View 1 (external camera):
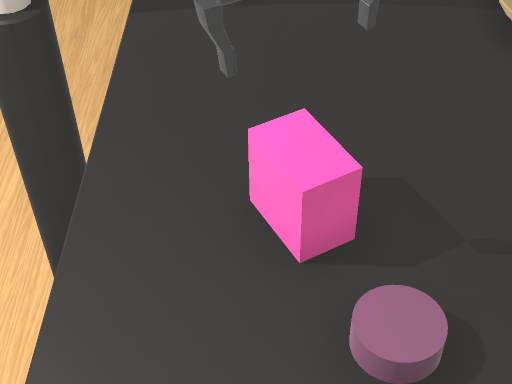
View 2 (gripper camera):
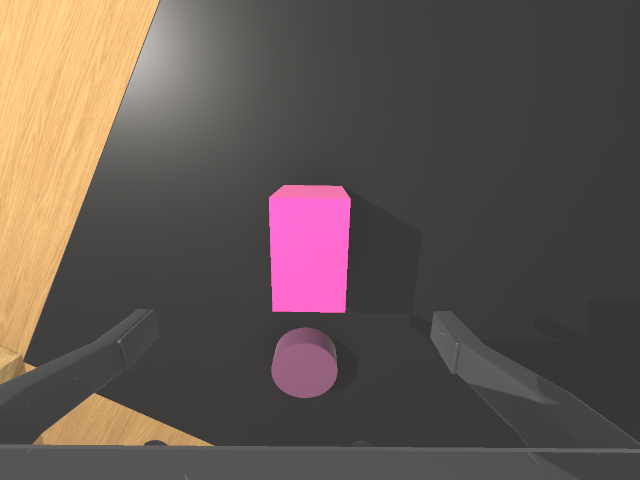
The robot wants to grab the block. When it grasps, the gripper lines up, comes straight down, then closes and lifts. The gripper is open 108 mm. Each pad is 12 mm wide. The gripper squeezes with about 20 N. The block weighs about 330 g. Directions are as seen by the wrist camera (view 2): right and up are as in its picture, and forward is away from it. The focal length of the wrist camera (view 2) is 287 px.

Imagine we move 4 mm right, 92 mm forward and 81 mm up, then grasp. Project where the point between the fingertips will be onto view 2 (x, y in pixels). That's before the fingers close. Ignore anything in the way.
(311, 172)

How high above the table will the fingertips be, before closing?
60 mm

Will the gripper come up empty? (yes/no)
yes

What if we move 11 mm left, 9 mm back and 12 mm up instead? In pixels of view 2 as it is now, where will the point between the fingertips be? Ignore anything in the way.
(262, 297)

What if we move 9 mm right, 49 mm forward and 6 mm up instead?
(318, 286)
